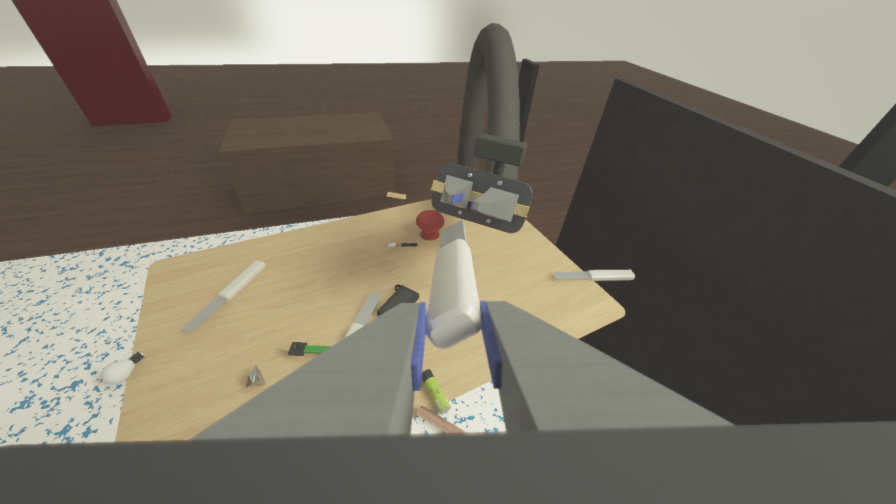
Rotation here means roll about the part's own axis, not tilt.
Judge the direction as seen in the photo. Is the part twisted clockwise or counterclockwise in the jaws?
counterclockwise
